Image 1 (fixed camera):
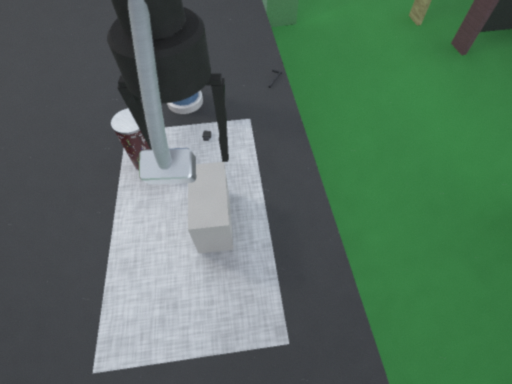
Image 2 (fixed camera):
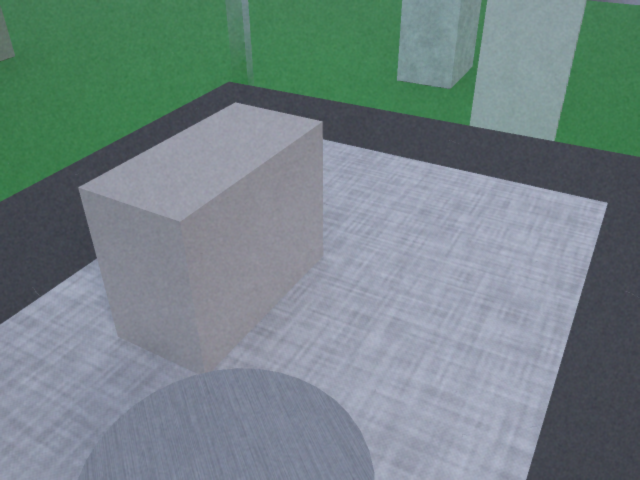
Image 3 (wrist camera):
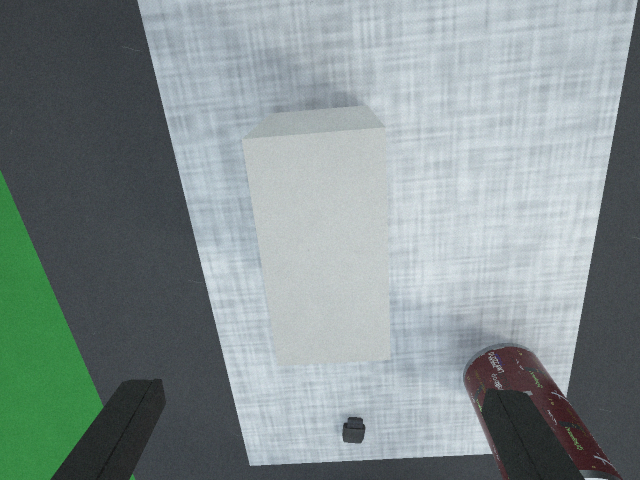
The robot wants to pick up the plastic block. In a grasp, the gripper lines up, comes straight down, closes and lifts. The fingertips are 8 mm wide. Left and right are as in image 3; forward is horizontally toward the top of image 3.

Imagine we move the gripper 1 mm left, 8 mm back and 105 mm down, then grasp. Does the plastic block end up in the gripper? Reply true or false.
false

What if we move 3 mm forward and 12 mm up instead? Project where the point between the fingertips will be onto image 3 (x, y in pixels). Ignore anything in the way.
[322, 428]

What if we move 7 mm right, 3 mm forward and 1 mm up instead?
[350, 389]

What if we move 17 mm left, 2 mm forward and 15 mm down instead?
[260, 346]

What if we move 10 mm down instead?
[323, 366]

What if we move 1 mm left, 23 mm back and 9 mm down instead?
[319, 435]

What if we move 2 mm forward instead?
[322, 388]

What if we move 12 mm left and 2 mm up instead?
[271, 398]
